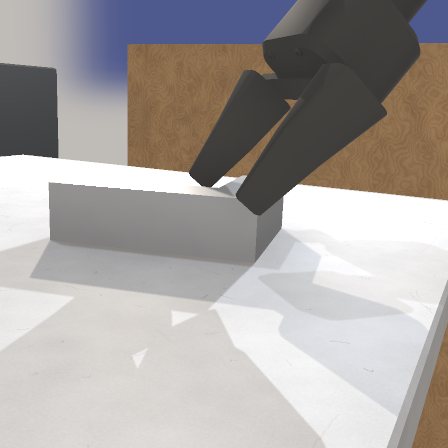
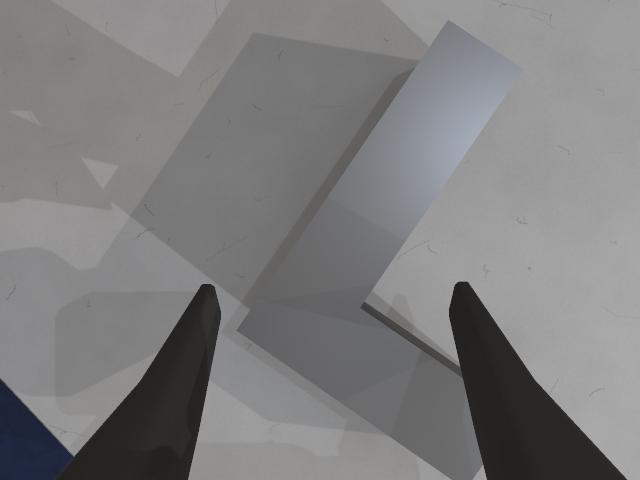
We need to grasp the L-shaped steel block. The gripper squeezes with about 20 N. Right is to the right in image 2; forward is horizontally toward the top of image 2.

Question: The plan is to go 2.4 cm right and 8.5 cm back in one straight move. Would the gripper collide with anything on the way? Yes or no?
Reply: Yes
